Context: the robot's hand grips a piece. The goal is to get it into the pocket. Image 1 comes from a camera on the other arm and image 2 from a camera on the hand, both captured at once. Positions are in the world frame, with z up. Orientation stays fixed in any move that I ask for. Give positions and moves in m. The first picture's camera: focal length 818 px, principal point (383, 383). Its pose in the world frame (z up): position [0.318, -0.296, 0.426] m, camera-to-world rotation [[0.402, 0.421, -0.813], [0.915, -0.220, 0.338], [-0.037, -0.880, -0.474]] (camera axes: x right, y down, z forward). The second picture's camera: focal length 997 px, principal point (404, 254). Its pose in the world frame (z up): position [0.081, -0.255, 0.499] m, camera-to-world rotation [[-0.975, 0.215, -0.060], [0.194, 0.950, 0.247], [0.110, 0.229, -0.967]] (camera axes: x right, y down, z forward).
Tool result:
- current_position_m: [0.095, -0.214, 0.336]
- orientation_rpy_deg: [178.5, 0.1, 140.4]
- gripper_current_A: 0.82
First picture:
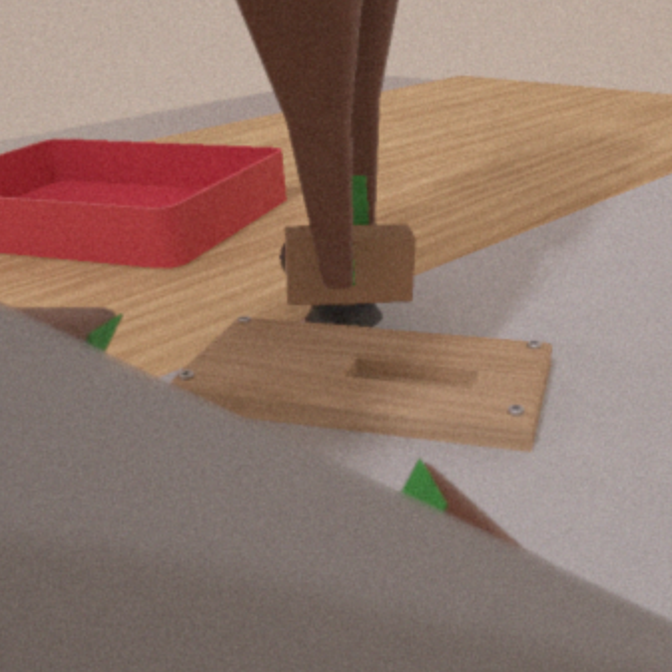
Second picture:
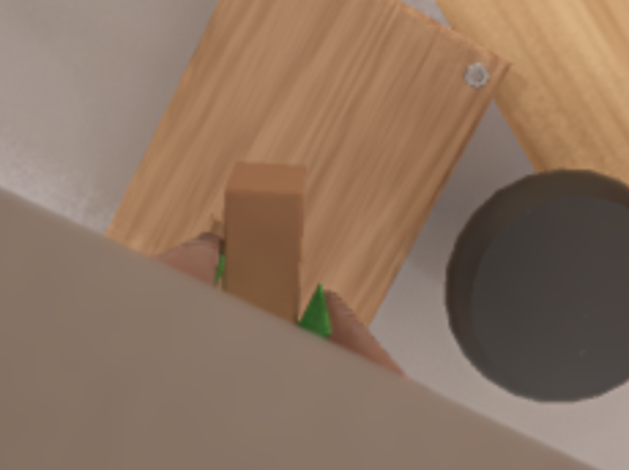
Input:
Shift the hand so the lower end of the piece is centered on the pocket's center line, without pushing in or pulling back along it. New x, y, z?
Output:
[0.112, -0.201, 0.336]
